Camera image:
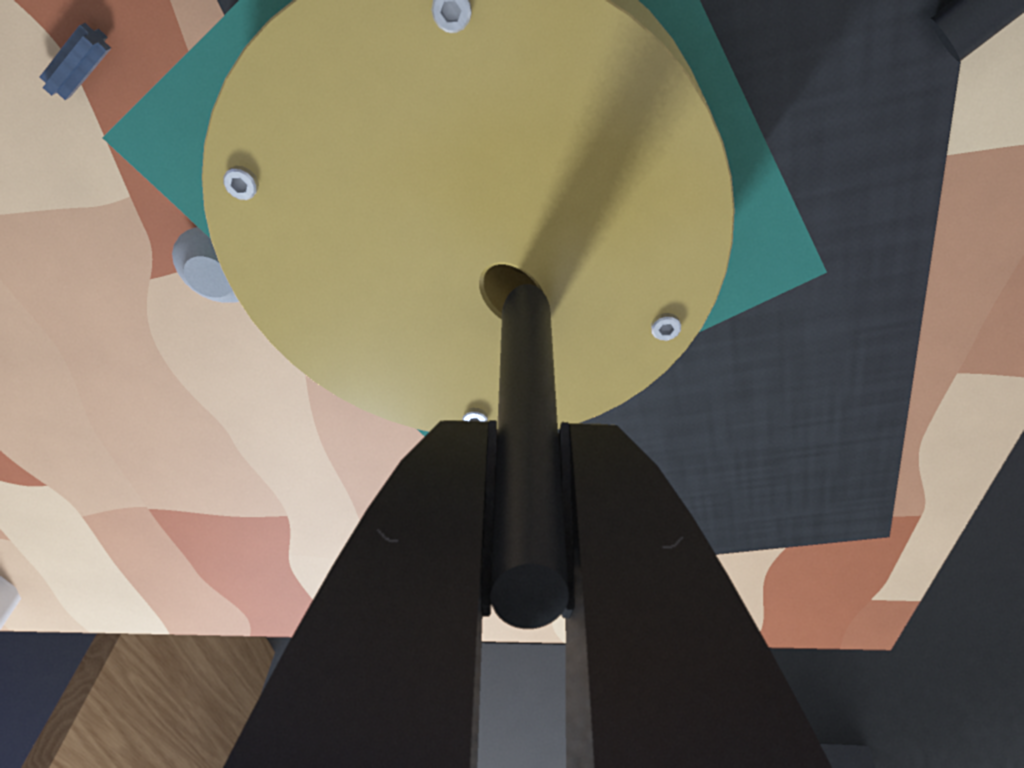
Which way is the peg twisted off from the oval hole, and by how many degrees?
Clockwise, 37°

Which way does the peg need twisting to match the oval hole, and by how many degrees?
Counterclockwise, 37°

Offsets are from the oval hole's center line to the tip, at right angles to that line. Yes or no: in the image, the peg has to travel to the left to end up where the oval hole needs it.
Yes

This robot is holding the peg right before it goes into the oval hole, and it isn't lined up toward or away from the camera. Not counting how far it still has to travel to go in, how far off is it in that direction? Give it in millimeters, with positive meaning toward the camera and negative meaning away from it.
-4 mm

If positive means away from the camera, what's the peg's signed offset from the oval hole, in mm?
+4 mm

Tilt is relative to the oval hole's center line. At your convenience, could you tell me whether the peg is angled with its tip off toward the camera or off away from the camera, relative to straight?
Away

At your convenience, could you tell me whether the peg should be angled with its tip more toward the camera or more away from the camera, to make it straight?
Toward

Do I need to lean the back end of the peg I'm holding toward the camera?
No.

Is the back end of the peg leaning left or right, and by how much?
Right, 3°
